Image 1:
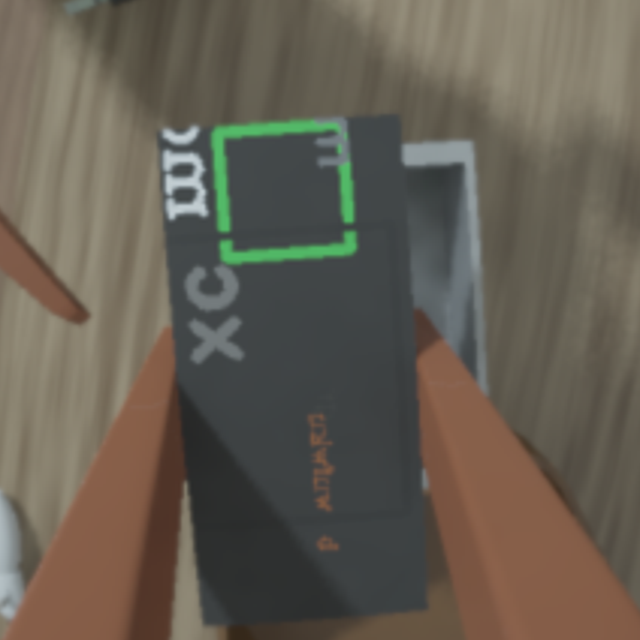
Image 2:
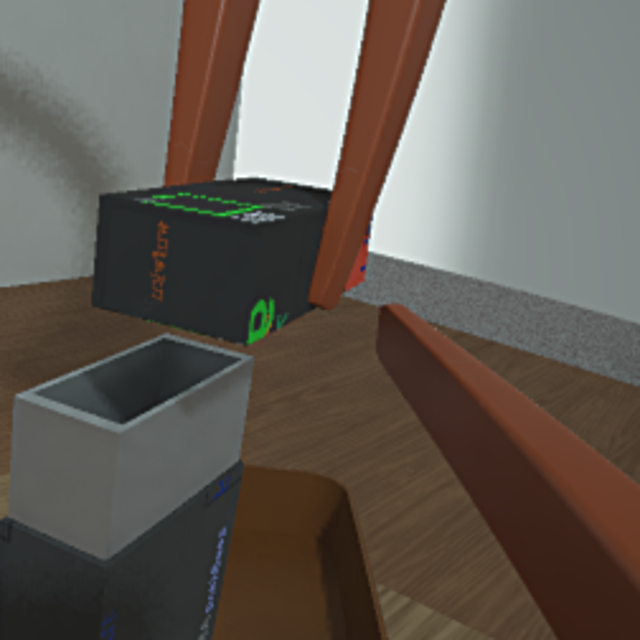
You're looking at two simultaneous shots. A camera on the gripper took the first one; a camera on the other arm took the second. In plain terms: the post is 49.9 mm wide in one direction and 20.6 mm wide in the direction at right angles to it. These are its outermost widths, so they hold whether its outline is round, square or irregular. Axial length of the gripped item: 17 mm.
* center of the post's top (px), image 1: [412, 320]
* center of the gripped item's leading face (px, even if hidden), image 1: [295, 357]
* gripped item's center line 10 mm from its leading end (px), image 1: [296, 372]
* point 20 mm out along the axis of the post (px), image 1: [434, 340]
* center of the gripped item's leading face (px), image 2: [246, 293]
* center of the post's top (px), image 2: [146, 375]
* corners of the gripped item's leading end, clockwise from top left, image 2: [90, 306], [245, 257], [363, 282], [247, 347]
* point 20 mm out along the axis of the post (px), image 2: [157, 267]
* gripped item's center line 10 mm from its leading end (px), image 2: [253, 234]
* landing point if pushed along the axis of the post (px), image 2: [232, 398]
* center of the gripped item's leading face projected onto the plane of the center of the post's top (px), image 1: [294, 336]

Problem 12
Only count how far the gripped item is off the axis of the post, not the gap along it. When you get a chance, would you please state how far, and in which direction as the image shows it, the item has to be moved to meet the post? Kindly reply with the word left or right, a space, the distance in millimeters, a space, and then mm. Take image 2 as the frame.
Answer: left 16 mm

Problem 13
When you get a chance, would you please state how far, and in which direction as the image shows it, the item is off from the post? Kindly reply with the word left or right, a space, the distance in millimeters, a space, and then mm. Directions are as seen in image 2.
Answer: right 16 mm

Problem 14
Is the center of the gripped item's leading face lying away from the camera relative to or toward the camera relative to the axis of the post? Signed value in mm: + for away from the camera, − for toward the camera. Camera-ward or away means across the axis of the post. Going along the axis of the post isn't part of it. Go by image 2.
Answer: -7

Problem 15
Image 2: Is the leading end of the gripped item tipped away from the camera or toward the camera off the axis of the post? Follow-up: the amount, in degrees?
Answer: 0°
